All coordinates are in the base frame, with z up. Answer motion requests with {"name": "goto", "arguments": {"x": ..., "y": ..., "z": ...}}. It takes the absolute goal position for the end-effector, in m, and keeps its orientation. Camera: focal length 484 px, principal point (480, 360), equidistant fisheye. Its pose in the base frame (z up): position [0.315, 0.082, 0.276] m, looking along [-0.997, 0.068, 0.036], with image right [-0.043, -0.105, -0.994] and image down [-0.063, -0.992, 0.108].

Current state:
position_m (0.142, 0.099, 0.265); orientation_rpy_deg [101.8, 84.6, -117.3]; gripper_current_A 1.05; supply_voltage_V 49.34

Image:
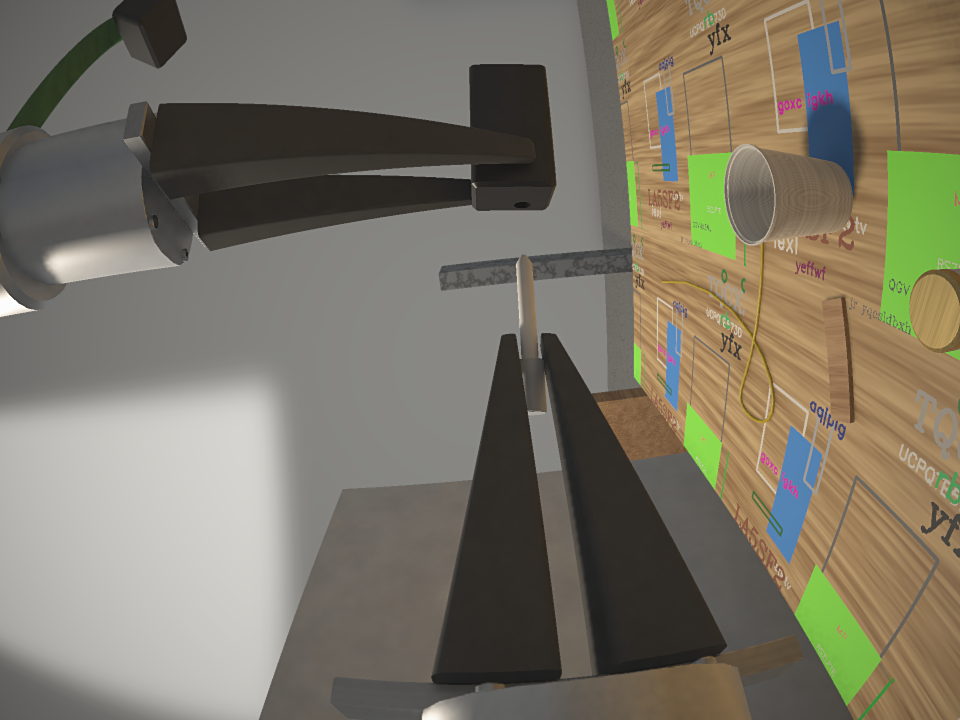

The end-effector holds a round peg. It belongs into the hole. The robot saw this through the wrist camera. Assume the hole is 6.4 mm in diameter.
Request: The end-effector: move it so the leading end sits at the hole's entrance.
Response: {"name": "goto", "arguments": {"x": 0.146, "y": 0.118, "z": 0.263}}
